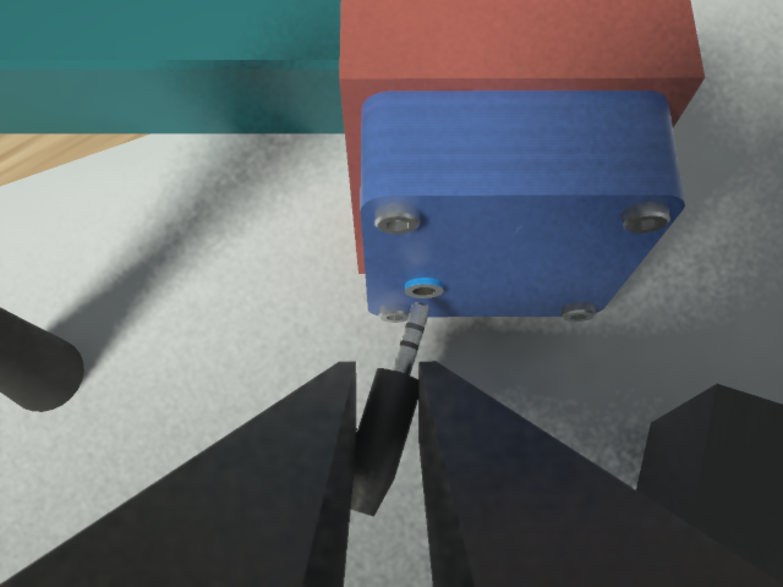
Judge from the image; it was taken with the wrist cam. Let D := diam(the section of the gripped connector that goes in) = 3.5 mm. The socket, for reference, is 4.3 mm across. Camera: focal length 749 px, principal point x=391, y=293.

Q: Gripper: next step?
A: Swing the gripped connector's back end 18° to the right and 4° nearer to the camera, pivoting on its tip. Shift the gripped connector 0.001 m nearer to the camera. Then slide it straight in.
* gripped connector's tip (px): x=421, y=304
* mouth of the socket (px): x=424, y=291
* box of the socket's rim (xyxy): [412, 287, 435, 295]
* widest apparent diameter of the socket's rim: 23 px
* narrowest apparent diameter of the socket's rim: 8 px
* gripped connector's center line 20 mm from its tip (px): x=390, y=408
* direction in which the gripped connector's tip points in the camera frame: [0.29, -0.92, 0.26]
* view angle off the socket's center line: 69°
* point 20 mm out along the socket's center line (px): x=426, y=397
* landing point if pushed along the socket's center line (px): x=421, y=292
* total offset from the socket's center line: 0.001 m
